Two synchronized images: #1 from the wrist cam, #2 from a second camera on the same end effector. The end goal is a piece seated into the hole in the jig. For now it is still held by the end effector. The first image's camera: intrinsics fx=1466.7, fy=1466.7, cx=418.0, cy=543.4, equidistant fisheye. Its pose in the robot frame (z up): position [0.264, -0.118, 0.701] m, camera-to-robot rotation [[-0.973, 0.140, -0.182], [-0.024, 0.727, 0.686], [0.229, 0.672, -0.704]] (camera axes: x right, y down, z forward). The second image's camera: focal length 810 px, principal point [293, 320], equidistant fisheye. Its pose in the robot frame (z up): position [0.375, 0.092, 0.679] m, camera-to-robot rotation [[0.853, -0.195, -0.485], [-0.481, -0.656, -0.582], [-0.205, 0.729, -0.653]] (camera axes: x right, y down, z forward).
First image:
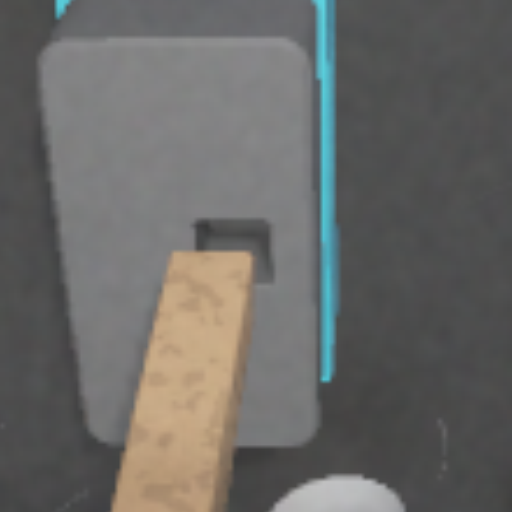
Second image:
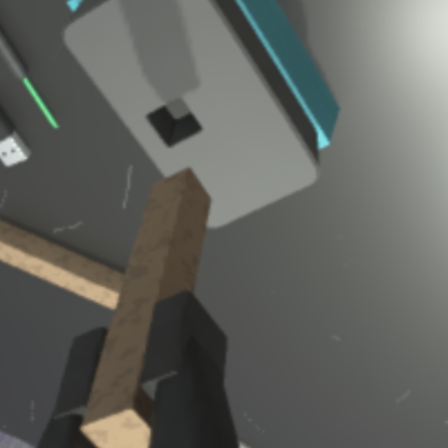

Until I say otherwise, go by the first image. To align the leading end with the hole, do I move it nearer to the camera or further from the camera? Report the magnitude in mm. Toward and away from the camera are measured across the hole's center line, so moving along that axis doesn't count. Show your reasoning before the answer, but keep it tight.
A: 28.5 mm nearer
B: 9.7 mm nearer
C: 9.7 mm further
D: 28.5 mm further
The first image: leading end at [213, 285], hole at [233, 253]
The second image: leading end at [182, 192], hole at [174, 122]
Let g be the gap along the axis, d the offset away from the first image's camera, and s the offset to the right in the first image
s ≈ -2.1 mm
In the first image it looks 5.2 mm out along the axis: 0.54 g + 0.84 d + 0.01 s = 5.2
In the second image it looks 17.9 mm out along the axis: 0.48 g - 0.72 d + 0.49 s = 17.9
Solving: g = 24.8 mm, d = -9.7 mm
=> C
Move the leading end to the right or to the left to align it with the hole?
Right
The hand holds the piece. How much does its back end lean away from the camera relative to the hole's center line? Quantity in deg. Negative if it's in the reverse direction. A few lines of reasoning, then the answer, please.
If it were straight, the piece would be seen about 34° from end-on
It's seen about 36° from end-on
Its back end leans 36 - 34 = 2° further from the camera, so its leading end points nearer to the camera
=> 2
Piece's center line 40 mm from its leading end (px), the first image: [178, 465]
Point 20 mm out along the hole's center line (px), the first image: [220, 321]
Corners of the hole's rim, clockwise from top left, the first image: [193, 221], [269, 221], [272, 285], [198, 285]
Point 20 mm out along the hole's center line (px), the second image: [164, 156]
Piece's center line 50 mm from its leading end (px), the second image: [154, 306]
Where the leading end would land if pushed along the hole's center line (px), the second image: [192, 148]
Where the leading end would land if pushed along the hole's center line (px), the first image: [230, 202]
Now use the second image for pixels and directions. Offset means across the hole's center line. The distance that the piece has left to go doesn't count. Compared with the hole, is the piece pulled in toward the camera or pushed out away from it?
Pushed out
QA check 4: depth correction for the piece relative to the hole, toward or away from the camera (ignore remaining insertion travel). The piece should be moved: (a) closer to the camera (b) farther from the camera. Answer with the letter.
a
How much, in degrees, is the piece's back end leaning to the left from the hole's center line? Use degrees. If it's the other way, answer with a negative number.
1
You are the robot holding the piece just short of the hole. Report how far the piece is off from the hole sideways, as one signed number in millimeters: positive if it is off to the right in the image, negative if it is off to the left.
+7.0 mm
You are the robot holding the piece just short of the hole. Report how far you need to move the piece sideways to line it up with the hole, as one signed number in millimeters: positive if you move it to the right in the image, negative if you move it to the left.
-7.0 mm
